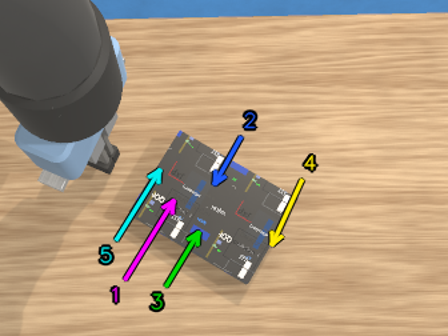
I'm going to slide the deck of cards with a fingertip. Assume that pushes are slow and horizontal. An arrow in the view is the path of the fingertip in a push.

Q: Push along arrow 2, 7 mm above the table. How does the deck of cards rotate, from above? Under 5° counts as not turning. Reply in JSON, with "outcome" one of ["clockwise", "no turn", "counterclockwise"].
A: {"outcome": "counterclockwise"}
